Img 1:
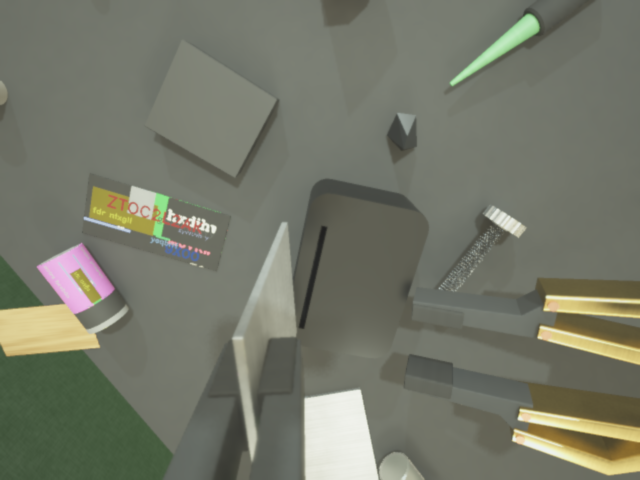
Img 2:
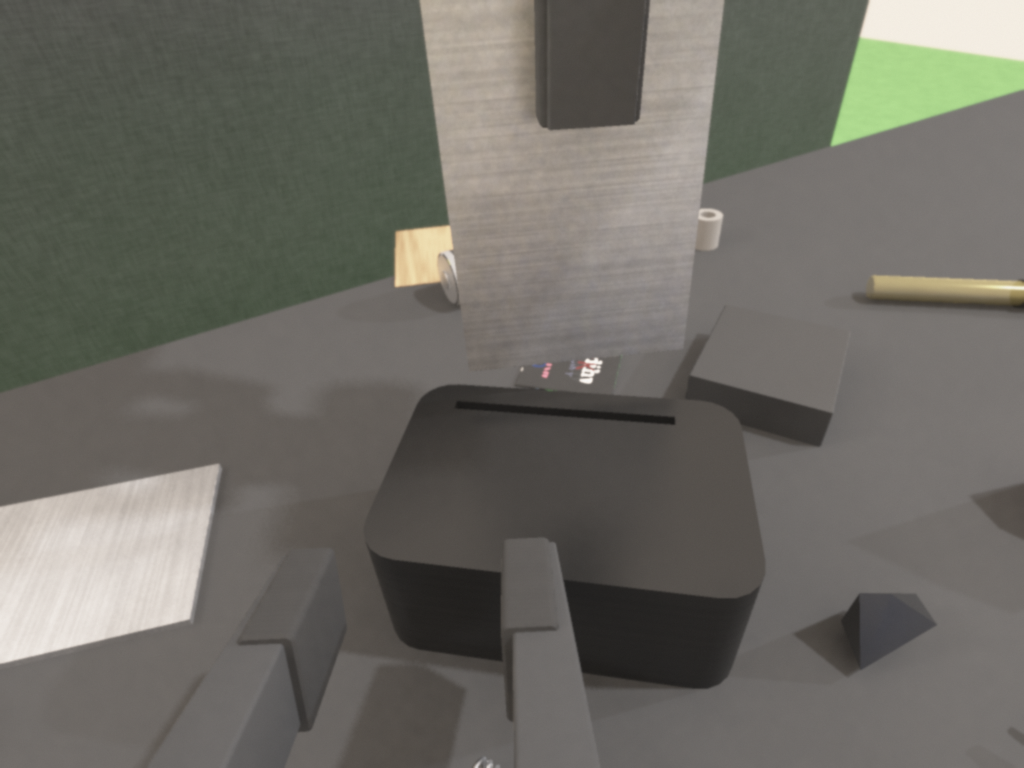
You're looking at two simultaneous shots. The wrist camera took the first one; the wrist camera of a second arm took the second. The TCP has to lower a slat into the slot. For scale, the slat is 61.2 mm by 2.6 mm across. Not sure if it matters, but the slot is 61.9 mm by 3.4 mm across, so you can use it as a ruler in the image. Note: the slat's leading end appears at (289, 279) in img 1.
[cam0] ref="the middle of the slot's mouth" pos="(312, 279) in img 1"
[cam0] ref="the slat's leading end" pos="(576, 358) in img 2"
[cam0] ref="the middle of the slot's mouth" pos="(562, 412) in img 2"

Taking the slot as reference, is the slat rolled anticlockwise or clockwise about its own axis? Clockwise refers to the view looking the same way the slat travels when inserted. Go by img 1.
anticlockwise

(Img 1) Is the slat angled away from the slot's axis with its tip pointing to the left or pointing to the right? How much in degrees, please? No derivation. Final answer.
right, 2°

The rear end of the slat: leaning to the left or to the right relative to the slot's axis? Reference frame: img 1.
left

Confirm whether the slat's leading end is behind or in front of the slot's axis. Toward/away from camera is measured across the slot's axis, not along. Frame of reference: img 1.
in front

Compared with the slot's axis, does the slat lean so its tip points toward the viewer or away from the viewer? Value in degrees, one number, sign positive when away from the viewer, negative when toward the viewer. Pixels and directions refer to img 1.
-1

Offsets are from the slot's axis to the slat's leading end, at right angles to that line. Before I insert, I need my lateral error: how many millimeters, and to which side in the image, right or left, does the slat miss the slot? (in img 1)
11.7 mm, left

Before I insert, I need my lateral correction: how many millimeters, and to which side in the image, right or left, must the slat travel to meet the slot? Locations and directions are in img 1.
11.7 mm, right

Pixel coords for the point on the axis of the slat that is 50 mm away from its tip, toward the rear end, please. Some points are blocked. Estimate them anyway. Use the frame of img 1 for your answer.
(274, 339)

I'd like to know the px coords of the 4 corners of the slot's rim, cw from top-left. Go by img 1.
(321, 225), (327, 226), (304, 329), (298, 328)

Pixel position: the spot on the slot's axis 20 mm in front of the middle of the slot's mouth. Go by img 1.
(311, 298)

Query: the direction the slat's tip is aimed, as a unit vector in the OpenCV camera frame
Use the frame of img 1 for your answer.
[0.03, -0.35, 0.94]

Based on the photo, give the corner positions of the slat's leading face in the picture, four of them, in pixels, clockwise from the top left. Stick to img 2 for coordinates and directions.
(469, 366), (680, 344), (683, 349), (469, 371)

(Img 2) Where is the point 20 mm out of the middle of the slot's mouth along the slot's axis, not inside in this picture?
(562, 355)

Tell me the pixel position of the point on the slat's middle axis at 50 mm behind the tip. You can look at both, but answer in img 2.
(574, 183)

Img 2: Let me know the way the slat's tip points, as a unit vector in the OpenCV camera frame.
[0.07, 0.81, 0.59]

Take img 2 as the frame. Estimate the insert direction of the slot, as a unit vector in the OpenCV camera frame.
[0.05, 0.78, 0.62]

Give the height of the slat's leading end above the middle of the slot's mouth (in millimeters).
10.4 mm

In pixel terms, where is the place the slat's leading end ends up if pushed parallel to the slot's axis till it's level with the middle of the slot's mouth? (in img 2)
(575, 386)

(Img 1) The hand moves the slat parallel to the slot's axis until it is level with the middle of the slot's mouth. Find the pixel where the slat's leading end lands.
(291, 271)

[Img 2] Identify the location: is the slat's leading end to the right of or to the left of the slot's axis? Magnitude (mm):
right, 3.8 mm

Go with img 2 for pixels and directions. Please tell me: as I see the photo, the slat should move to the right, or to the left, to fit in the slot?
To the left
